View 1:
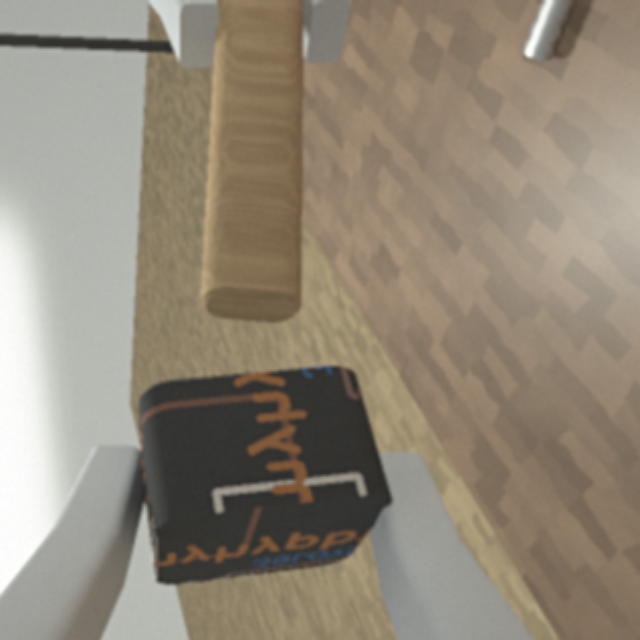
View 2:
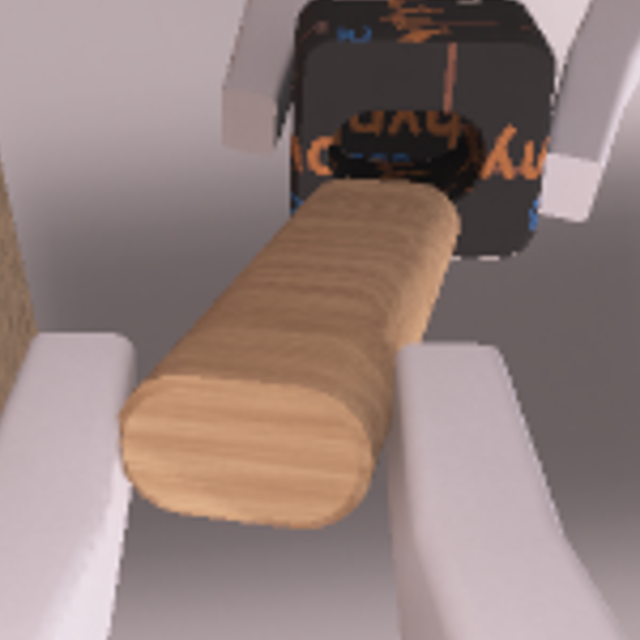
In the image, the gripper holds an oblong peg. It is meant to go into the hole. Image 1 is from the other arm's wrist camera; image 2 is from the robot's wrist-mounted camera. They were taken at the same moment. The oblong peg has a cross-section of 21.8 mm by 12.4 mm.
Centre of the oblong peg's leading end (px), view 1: [250, 308]
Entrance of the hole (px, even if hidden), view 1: [249, 424]
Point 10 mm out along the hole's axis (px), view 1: [240, 381]
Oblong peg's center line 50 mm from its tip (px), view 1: [257, 121]
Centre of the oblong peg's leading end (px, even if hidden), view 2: [380, 223]
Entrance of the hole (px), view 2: [405, 158]
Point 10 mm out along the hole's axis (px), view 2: [410, 180]
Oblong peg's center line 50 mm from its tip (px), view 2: [323, 316]
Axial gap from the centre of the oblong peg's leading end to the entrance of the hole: 28.2 mm
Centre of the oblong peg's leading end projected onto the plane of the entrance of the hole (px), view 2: [370, 157]
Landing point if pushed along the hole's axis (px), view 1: [276, 421]
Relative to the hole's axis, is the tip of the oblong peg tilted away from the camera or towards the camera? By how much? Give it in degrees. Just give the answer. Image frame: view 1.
Away, 6°
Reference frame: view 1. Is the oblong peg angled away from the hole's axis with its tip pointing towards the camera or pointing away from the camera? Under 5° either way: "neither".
Away
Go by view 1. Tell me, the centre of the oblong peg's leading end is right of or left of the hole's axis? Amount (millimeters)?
Right, 5.3 mm
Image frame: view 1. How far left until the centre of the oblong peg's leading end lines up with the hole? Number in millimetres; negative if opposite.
+5.3
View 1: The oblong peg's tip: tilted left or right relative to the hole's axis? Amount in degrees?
Left, 13°
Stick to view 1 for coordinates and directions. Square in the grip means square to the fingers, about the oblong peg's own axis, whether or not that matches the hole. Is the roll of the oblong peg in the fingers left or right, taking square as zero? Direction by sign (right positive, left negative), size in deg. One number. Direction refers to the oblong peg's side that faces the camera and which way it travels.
-1
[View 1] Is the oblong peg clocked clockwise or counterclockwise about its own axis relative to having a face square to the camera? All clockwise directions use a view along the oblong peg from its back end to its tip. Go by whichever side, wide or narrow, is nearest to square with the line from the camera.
Counterclockwise
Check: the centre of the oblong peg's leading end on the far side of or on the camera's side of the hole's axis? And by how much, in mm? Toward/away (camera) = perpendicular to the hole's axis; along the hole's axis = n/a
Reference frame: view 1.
Far side, 1.4 mm
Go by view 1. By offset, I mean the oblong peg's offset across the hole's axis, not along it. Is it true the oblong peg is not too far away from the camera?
No
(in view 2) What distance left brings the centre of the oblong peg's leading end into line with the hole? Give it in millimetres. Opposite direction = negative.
-5.3
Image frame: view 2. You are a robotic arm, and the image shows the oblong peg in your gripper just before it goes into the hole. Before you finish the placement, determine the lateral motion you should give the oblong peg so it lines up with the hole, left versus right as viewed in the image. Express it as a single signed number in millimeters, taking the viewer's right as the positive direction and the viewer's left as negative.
+5.3 mm
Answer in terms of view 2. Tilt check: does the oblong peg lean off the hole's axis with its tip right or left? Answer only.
Right
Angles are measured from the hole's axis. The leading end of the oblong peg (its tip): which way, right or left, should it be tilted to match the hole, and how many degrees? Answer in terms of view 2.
Left, 8°
